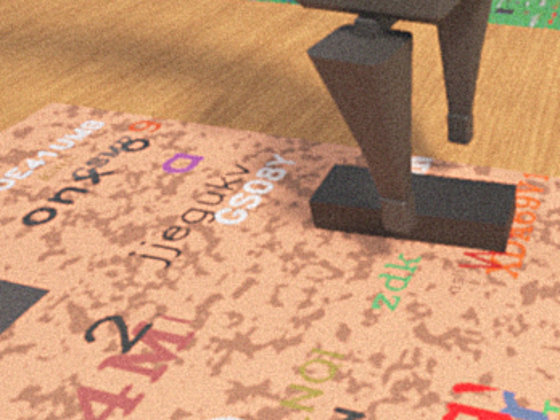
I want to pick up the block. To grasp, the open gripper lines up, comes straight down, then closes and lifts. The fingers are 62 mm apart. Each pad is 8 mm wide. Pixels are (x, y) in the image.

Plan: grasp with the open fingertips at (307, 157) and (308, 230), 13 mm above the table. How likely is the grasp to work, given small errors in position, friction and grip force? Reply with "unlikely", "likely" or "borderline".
unlikely
